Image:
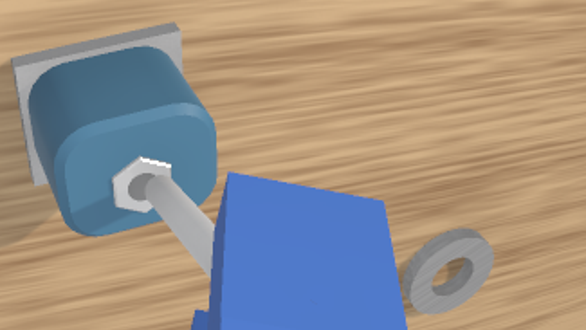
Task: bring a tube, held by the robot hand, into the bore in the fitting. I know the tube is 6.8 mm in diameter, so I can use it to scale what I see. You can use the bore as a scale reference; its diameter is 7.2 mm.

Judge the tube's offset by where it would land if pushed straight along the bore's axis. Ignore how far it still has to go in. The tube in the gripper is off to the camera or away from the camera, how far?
Away from the camera, 2 mm.
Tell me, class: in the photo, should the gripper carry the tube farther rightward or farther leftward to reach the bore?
It should carry it farther leftward.
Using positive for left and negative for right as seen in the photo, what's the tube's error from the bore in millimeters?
-3 mm
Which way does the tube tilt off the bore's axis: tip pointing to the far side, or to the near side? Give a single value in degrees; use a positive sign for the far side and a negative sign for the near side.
21
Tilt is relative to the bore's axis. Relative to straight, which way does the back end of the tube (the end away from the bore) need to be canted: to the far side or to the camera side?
Far side
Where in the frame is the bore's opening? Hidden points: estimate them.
(143, 187)
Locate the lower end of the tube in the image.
(160, 190)
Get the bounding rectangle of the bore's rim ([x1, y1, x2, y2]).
[127, 173, 159, 200]
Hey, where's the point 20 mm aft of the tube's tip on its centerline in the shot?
(183, 217)
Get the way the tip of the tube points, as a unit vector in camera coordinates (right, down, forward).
[-0.33, -0.24, 0.92]
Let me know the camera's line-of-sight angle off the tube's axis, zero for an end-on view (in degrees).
20
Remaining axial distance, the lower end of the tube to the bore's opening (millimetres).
1 mm
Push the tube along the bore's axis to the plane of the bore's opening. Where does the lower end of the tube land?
(158, 186)
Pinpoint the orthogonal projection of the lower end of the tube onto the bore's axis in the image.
(145, 190)
